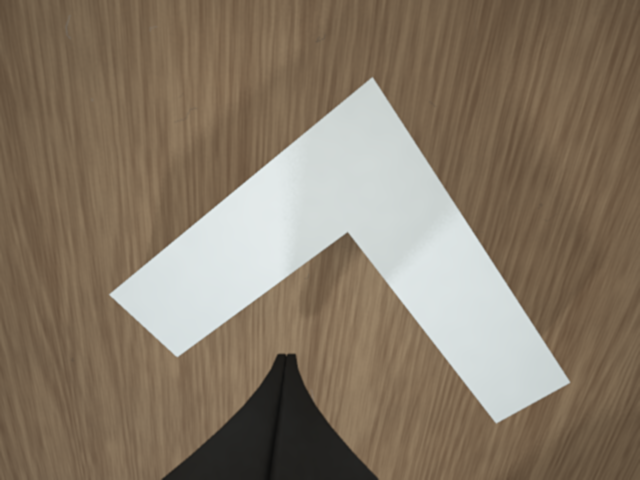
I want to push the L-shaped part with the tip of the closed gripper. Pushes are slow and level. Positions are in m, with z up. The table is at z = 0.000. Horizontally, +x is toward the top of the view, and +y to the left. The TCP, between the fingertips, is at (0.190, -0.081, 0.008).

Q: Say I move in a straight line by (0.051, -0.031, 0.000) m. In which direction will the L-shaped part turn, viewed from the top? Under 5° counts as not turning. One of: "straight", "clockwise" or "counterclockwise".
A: straight
